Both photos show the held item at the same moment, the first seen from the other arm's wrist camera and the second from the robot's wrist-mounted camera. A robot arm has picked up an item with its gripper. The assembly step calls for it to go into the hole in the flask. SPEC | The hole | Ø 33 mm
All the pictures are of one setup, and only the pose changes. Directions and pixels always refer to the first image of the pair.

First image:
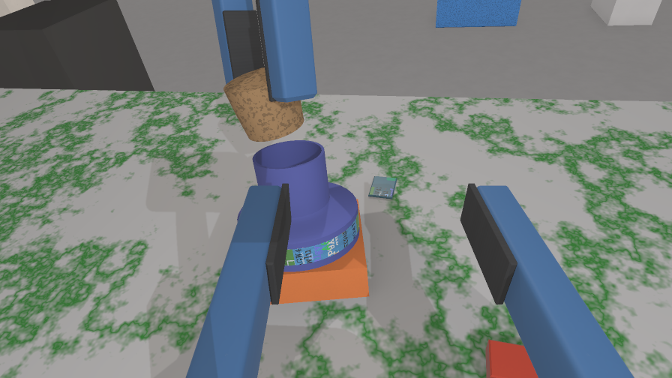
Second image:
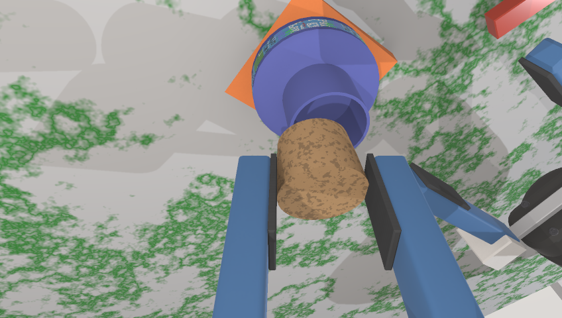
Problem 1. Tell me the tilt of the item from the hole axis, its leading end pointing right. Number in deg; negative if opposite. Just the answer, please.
9

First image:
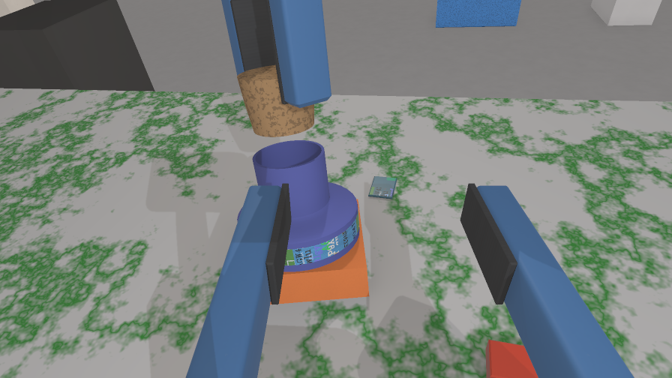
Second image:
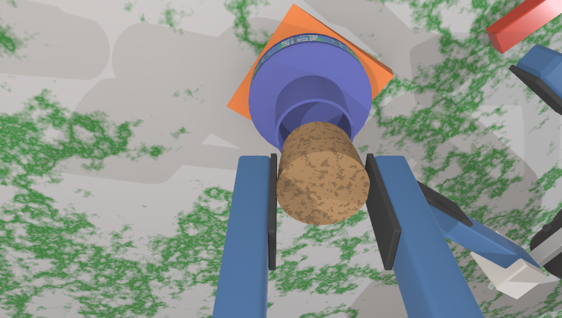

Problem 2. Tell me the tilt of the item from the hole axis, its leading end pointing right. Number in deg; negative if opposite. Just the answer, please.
0
